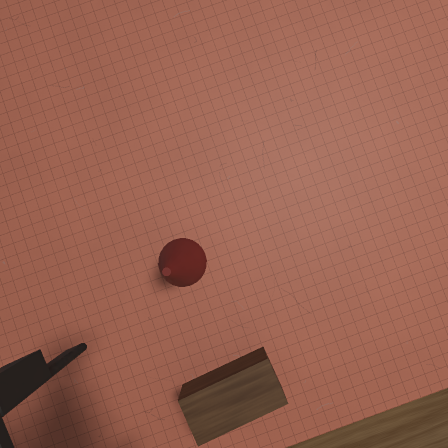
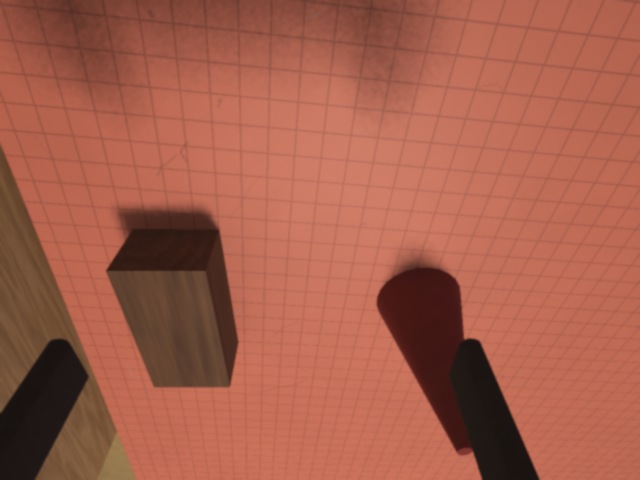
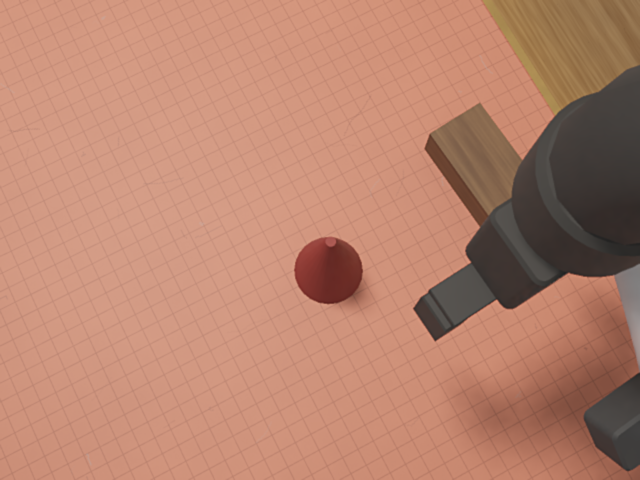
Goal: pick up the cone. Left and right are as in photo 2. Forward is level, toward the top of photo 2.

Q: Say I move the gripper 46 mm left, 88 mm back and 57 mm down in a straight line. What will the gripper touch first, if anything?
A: Nothing
